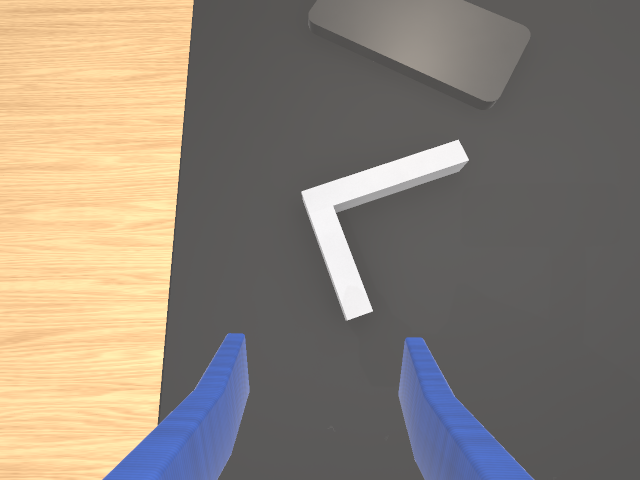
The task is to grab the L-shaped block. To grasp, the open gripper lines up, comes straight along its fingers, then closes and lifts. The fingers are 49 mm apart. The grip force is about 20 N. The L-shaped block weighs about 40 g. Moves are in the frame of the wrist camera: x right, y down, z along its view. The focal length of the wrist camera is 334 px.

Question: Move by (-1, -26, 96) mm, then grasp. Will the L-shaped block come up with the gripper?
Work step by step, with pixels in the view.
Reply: Open fingertips: (280, 262) and (361, 264)
Their height above the table: 12 mm
Way in: a finger hits the L-shaped block at (366, 292).
Answer: No.

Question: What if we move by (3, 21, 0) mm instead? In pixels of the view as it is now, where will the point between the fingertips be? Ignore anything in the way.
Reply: (335, 433)

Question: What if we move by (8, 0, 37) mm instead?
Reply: (341, 333)
